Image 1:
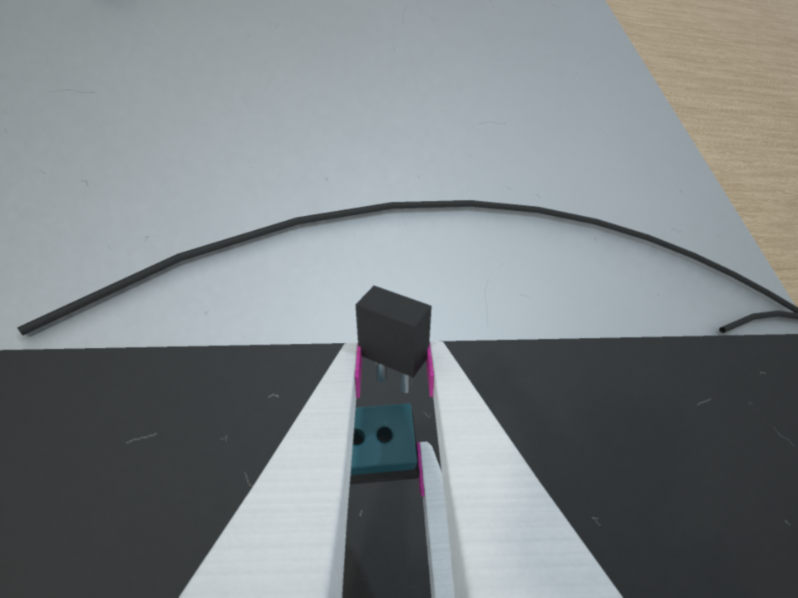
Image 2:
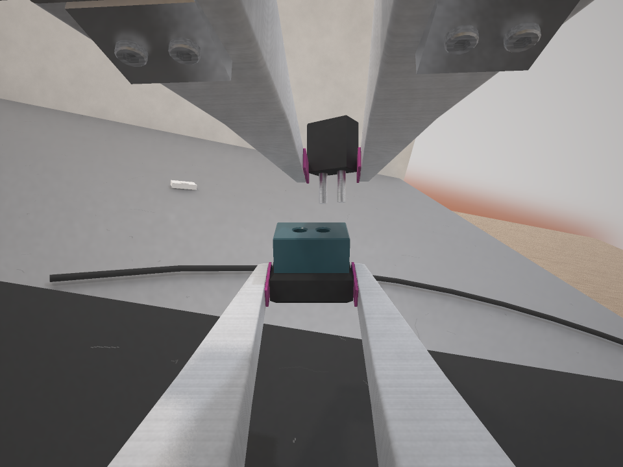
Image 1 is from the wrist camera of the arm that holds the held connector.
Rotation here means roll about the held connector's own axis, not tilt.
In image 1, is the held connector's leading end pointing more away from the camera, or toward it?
away

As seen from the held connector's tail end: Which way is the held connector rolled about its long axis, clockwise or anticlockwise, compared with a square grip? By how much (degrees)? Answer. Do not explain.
clockwise, 30.1°

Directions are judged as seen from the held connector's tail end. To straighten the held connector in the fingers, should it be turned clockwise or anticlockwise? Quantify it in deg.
anticlockwise, 30.1°

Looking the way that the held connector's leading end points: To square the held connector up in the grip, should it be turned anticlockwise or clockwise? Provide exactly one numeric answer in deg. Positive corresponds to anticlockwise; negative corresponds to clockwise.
30.1
